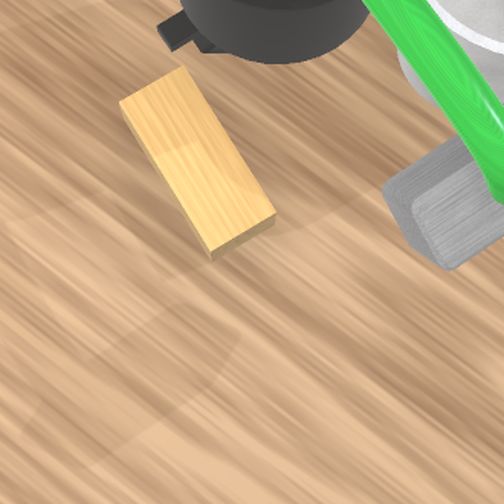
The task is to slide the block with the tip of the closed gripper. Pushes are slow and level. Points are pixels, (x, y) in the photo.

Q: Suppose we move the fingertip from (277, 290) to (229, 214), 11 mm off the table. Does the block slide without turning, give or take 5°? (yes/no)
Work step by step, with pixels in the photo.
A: In the photo, it goes mostly up.
The center of mass is at (197, 164).
The push's line passes through the center of mass.
Pushing up, through the center of mass, slides it with almost no turn.
Answer: yes
